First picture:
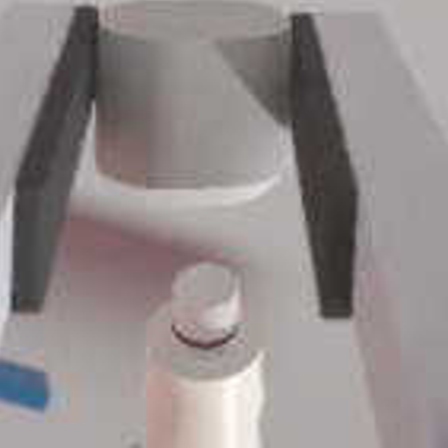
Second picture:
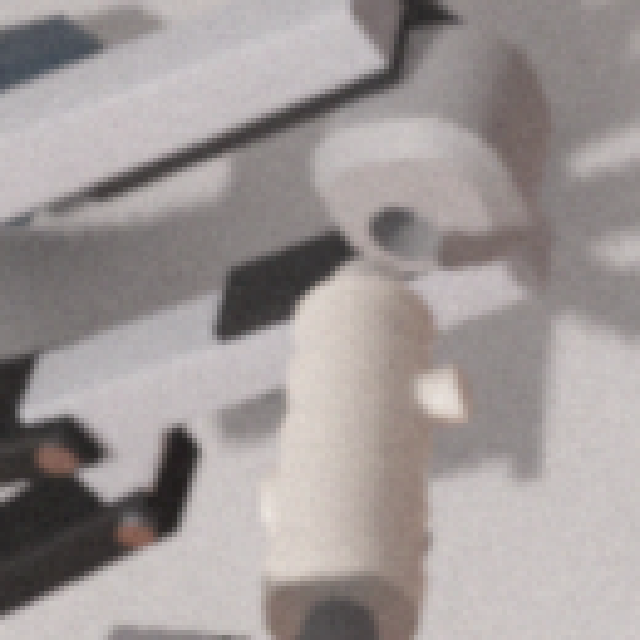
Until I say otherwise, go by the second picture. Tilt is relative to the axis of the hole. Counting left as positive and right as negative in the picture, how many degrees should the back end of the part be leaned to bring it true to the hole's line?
10.1°

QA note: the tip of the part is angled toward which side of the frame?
Left

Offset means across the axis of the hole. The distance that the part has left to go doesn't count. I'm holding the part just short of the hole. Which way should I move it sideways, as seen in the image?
Right.

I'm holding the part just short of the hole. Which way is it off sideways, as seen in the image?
Left.

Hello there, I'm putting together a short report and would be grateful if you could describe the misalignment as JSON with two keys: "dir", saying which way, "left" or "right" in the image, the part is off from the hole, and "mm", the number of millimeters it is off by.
{"dir": "left", "mm": 1.4}

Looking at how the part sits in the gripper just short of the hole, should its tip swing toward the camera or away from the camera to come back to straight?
Its tip should swing 9.8° toward the camera.

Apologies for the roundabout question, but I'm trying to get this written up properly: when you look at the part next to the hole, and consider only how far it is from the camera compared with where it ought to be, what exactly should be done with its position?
Move it farther from the camera
